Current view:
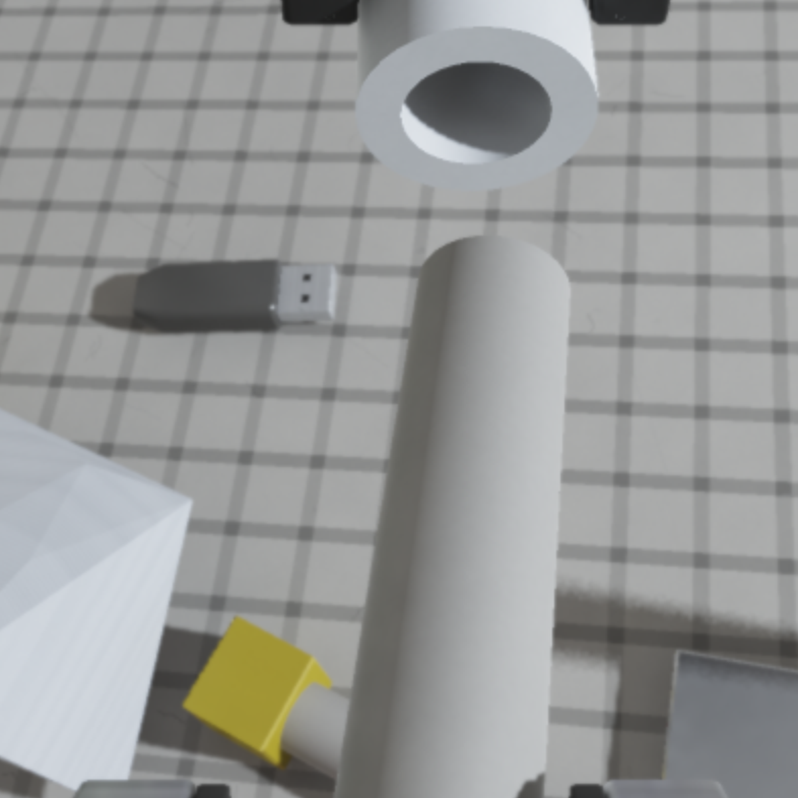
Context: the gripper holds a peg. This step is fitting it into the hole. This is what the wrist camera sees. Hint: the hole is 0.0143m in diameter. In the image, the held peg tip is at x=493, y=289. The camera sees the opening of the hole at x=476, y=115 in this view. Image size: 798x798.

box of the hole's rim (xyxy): [402, 62, 551, 163]
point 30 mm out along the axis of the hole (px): x=488, y=389
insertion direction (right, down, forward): [0.00, -0.83, 0.56]
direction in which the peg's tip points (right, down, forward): [0.13, -0.73, 0.67]
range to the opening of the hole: 12.3 cm
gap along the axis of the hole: 21.1 mm
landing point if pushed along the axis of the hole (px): x=484, y=104

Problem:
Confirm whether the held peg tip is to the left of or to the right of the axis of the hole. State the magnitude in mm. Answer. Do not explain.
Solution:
0.8 mm right

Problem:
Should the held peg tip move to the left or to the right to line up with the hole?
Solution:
left

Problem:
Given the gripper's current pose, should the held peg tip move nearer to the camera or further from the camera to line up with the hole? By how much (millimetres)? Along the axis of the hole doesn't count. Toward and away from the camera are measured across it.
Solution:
1.5 mm further

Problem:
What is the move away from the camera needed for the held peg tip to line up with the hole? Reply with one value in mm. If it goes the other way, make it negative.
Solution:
1.5

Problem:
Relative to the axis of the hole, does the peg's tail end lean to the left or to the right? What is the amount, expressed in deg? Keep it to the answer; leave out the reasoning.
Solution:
7 degrees left

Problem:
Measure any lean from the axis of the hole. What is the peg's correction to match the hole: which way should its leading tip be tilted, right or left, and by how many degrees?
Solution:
Left, 7 degrees

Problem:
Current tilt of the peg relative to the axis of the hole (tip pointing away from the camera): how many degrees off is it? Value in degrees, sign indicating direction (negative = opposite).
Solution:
9
